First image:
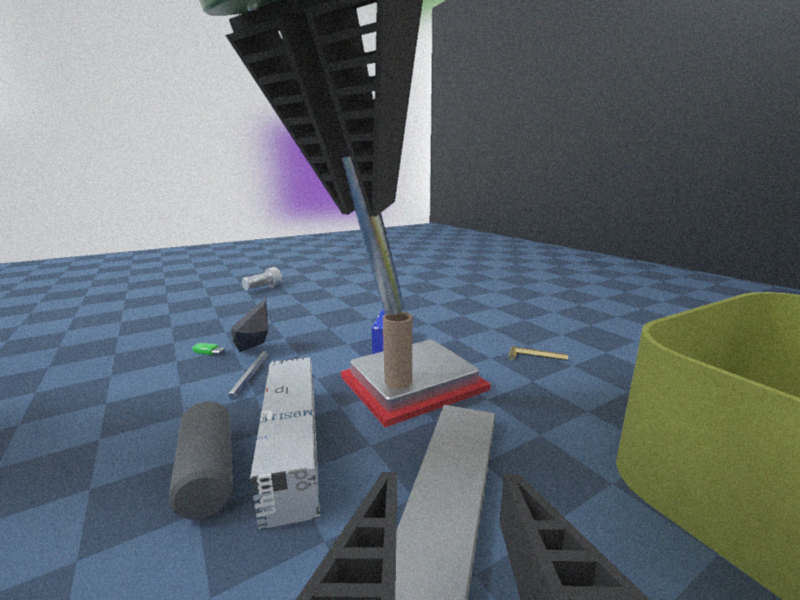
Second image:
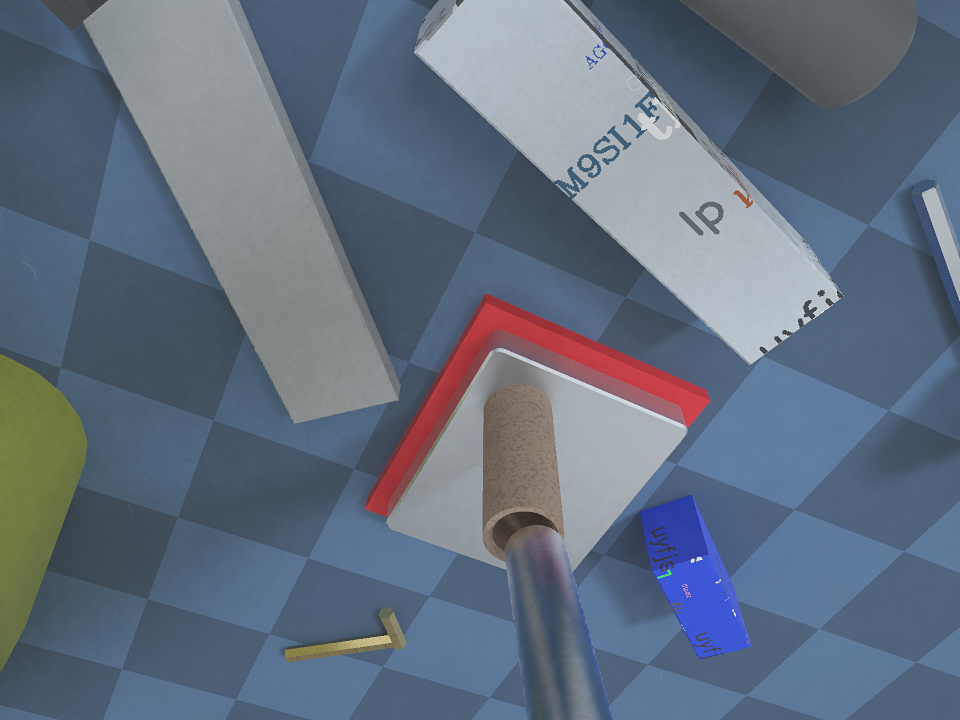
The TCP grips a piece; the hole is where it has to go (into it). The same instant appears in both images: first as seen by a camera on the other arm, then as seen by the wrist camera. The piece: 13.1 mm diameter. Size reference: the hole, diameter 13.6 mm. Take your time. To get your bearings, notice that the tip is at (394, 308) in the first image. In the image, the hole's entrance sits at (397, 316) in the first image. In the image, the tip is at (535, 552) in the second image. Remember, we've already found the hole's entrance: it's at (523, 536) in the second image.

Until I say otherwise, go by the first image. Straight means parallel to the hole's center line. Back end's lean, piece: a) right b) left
b
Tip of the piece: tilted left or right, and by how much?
Right by 12°
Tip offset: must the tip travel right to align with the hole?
Yes
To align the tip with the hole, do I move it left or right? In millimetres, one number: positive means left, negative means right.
-1.9
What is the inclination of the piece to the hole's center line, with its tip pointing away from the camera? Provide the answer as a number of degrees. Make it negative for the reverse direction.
13
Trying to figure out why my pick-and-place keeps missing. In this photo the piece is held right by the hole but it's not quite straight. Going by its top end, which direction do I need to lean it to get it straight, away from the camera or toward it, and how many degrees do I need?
Away from the camera, 13°
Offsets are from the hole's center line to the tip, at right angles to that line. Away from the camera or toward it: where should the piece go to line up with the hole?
Toward it
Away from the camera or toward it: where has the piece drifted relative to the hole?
Away from it
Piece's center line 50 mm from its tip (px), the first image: (373, 231)
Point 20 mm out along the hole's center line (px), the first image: (397, 284)
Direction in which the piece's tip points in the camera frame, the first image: [0.22, 0.84, 0.51]
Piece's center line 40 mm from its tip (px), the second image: (560, 676)
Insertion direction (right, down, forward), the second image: [0.01, -0.57, 0.82]
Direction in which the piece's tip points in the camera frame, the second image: [-0.04, -0.31, 0.95]
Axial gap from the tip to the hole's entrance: 4.6 mm
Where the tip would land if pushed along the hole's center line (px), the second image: (534, 536)
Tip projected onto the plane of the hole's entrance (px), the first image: (394, 316)
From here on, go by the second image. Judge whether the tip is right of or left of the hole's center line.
Right
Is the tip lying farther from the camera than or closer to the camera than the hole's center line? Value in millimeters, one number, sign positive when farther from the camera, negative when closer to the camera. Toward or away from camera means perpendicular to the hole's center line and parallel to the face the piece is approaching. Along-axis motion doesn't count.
0.2
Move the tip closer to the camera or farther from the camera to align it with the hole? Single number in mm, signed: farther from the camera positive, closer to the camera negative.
-0.2
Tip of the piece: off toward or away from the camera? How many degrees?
Away, 17°
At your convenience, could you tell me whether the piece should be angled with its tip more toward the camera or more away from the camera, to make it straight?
Toward
